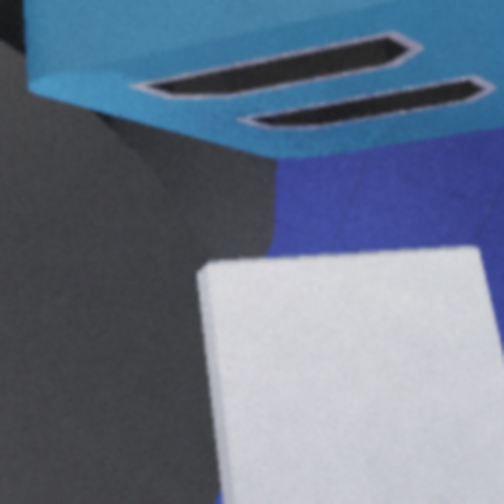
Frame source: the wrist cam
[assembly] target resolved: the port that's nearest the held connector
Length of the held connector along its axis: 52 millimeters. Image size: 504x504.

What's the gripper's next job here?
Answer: Roll the held connector 36° counterclockwise, as seen from its tail end. Shift the held connector 1.2 mm left and 5.3 mm to the near side. Then slide it straight in.
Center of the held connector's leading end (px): (329, 260)
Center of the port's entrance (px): (282, 71)
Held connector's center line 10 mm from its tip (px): (357, 422)
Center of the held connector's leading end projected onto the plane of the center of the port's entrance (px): (300, 84)
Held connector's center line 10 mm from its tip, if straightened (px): (356, 422)
